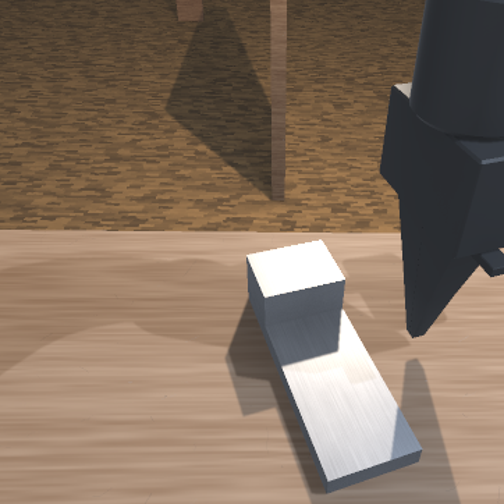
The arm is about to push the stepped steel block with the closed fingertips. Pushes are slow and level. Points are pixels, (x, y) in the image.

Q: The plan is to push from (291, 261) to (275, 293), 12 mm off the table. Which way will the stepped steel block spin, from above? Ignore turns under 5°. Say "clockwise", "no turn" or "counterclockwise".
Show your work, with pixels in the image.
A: In the image, it goes mostly down.
The center of mass is at (312, 331).
The push's line passes left of the center of mass.
Pushing down, left of the center of mass, turns it counterclockwise.
Answer: counterclockwise
